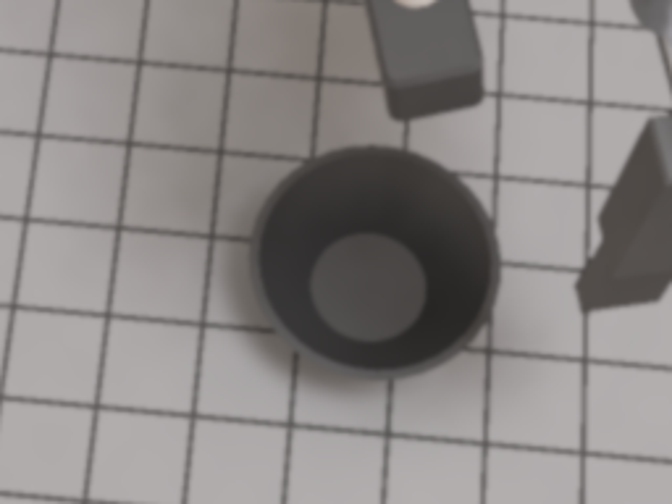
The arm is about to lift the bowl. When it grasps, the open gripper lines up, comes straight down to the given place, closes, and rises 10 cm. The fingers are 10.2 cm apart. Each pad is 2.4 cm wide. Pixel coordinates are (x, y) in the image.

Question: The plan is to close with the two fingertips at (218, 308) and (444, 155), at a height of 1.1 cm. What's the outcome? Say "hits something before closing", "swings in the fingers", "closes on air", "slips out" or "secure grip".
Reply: secure grip
